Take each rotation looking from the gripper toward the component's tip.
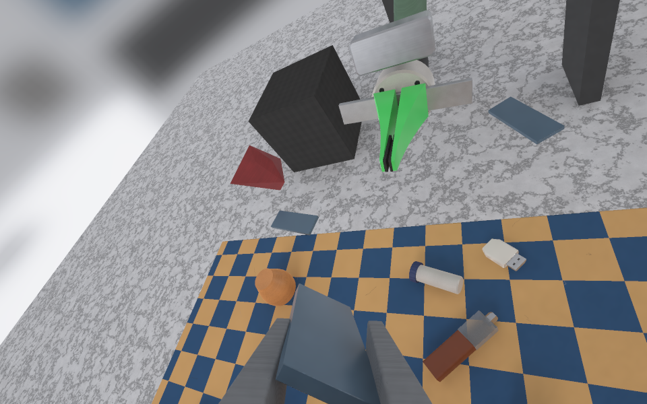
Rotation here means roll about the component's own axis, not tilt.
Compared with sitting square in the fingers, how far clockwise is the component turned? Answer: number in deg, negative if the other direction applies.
24
